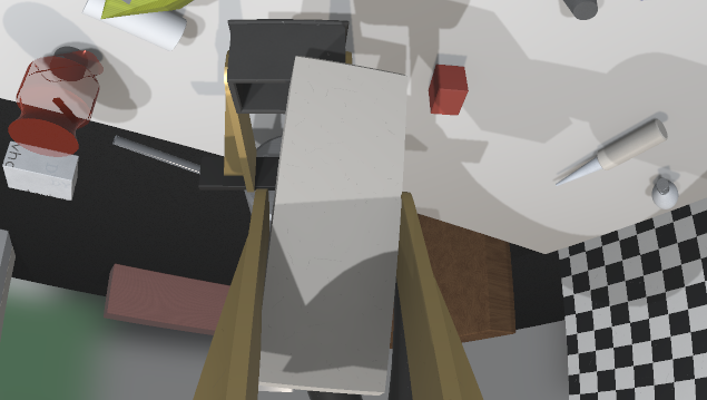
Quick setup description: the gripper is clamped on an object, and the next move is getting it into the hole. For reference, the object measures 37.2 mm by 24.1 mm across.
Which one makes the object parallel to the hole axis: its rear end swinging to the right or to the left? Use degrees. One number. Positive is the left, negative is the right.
-5
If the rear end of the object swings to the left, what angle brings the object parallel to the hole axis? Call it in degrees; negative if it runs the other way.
-5
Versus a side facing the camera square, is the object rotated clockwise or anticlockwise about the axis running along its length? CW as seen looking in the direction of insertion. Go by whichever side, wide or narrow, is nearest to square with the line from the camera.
Clockwise
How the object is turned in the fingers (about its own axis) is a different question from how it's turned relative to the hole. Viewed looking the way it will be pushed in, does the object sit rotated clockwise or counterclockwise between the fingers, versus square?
clockwise
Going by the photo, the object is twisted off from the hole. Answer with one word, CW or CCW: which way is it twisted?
CW
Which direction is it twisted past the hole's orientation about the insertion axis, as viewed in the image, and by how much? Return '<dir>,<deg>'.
clockwise,6
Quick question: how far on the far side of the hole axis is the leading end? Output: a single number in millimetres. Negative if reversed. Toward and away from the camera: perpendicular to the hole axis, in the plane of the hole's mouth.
-20.5
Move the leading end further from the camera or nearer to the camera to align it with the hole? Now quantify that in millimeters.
20.5 mm further
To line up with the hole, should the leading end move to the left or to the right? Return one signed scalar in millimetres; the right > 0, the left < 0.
-21.3
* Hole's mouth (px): (287, 98)
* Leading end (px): (345, 79)
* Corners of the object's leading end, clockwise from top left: (299, 55), (403, 74), (385, 101), (292, 86)
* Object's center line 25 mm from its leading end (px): (339, 145)
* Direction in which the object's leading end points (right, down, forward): [0.11, -0.97, 0.20]
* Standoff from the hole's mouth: 2.5 mm
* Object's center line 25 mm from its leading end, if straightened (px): (346, 146)
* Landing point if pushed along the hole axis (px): (345, 73)
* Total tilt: 6 degrees
